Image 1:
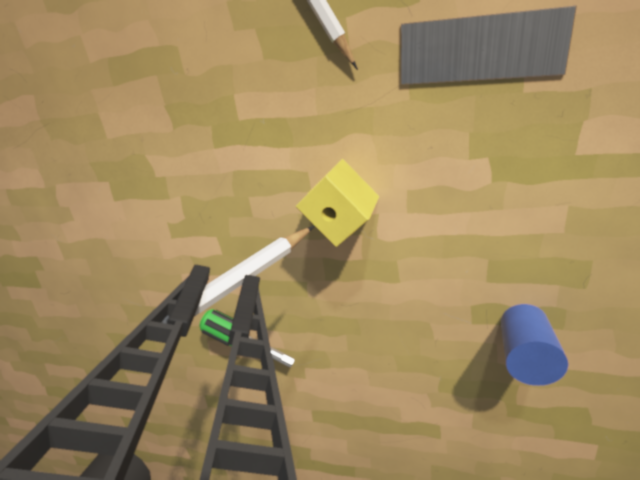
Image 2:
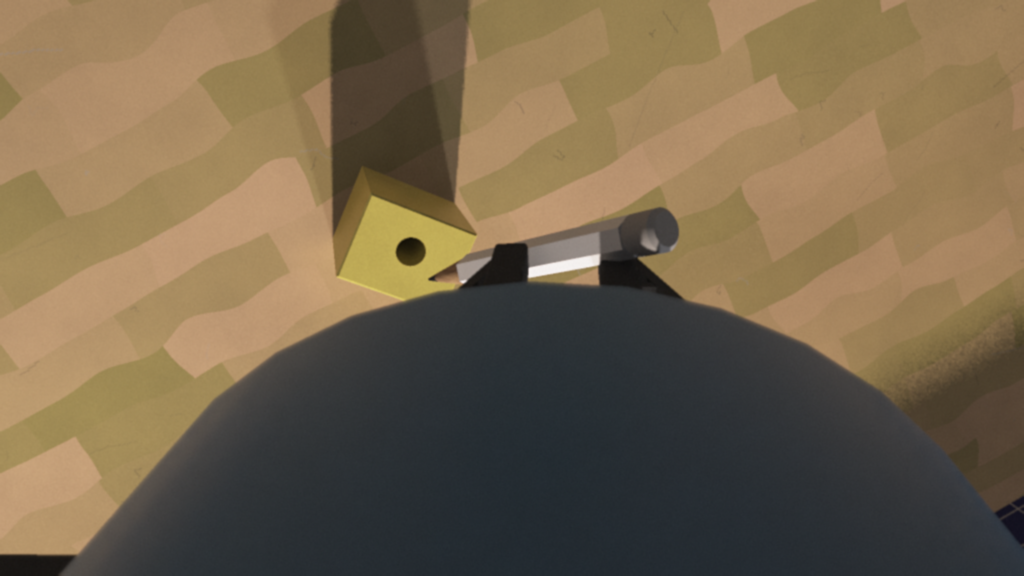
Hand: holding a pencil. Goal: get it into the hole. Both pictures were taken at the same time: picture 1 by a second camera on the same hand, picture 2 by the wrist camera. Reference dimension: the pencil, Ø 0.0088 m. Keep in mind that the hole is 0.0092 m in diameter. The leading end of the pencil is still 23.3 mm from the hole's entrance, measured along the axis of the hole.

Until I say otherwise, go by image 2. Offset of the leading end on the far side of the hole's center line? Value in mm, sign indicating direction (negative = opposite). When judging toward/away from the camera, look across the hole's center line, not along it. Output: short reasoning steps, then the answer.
Image 2: leading end at [429, 279], hole at [410, 251]
Image 1: leading end at [314, 225], hole at [328, 214]
Let g be the gap along the axis, d the offset away from image 2's camera, and s the offset to the right in image 2
s ≈ 1.9 mm
In image 2 it looks 9.0 mm out along the axis: 0.3 g + 0.95 d - 0.01 s = 9.0
In image 1 it looks 9.5 mm out along the axis: 0.43 g - 0.75 d + 0.5 s = 9.5
Solving: g = 23.5 mm, d = 2.1 mm
Answer: 2.1
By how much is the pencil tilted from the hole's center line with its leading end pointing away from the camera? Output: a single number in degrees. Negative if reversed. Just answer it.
14
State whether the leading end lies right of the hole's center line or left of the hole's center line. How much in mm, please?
right, 1.9 mm
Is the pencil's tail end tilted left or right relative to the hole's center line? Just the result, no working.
right
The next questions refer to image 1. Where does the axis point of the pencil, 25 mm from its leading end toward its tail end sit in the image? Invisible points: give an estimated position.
[279, 249]
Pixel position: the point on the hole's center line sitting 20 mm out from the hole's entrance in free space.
[319, 227]
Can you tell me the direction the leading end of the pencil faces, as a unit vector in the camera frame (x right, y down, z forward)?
[0.70, -0.48, 0.52]
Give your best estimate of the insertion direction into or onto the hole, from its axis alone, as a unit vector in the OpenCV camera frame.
[0.27, -0.41, 0.87]
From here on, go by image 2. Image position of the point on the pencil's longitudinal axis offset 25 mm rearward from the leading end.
[479, 268]
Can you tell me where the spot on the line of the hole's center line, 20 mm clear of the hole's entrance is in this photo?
[419, 272]
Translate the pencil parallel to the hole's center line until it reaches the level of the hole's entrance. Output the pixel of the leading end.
[419, 255]
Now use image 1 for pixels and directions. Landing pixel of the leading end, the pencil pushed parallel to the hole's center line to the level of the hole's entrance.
[325, 210]
